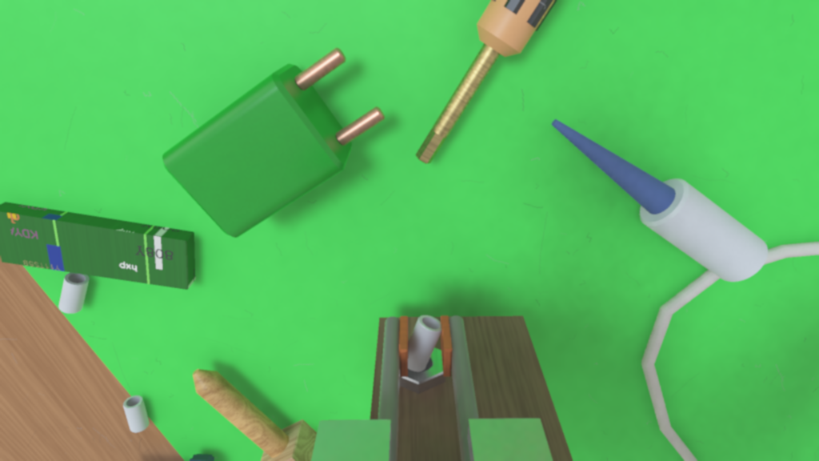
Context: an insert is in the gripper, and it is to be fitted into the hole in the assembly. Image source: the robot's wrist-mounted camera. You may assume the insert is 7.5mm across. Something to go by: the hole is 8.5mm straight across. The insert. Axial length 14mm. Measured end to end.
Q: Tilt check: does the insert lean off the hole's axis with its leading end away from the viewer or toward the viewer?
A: toward

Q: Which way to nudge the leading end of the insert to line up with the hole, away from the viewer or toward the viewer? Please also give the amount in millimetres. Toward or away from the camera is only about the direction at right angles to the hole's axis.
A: 2.3 mm away

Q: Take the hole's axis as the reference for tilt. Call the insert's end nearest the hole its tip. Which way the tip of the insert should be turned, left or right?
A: It should be turned to the right.

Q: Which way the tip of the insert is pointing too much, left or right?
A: It points too much to the left.

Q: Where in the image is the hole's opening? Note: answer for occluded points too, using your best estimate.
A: [418, 360]

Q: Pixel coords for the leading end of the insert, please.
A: [413, 362]

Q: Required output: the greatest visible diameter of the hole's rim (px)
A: 28

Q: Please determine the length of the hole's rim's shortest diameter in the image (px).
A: 20

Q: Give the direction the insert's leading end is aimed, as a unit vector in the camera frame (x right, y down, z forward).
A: [-0.34, 0.87, 0.36]

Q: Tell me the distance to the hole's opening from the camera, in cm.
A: 14.6 cm

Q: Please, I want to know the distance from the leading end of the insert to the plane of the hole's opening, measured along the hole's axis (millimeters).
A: 1.5

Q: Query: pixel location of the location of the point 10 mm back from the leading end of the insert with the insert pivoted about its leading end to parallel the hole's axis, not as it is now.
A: [413, 335]

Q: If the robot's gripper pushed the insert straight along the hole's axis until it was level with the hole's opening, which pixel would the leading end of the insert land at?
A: [413, 366]

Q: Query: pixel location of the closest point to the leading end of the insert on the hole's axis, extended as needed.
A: [418, 356]
